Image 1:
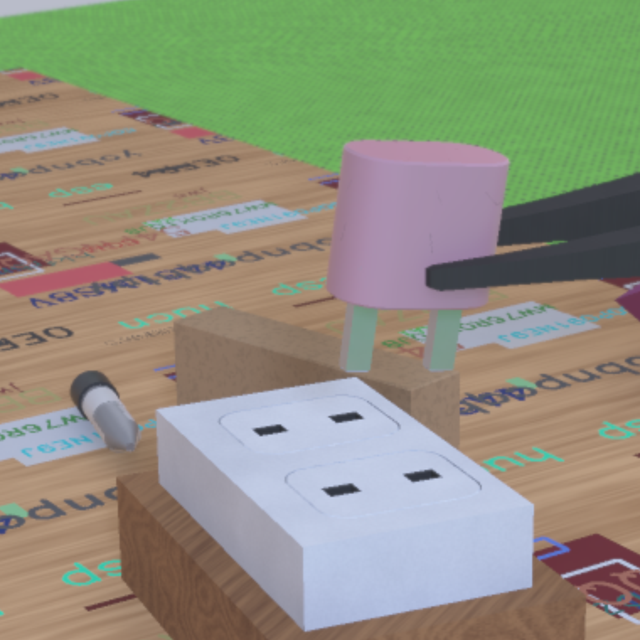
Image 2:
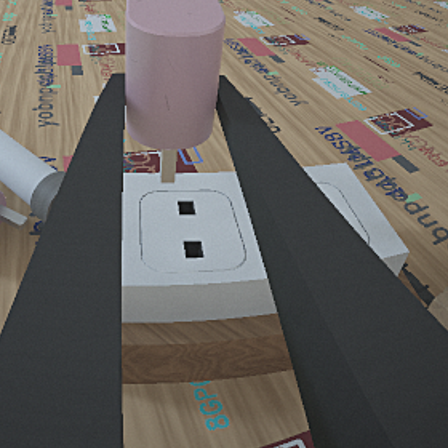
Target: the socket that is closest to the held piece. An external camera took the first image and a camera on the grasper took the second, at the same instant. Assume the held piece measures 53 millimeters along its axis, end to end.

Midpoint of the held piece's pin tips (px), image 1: (396, 369)
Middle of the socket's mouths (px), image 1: (382, 482)
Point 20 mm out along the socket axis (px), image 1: (381, 407)
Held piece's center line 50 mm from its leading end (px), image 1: (425, 163)
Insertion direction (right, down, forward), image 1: [0.05, 0.93, 0.36]
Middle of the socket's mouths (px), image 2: (189, 227)
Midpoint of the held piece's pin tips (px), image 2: (164, 152)
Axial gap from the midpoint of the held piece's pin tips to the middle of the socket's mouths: 33.0 mm
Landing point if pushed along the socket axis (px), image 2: (160, 226)
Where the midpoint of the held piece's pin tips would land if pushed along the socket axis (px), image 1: (396, 497)
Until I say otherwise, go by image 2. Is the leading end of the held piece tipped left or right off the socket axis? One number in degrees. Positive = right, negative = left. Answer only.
0
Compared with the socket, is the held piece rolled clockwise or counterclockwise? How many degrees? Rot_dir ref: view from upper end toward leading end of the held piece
0°
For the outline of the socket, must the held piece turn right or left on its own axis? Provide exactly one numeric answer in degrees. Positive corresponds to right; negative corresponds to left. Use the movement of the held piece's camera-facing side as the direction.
0
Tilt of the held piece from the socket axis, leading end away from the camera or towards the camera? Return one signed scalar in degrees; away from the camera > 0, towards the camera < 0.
8
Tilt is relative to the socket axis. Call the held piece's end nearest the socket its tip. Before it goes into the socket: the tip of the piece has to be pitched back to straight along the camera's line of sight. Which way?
Toward the lens
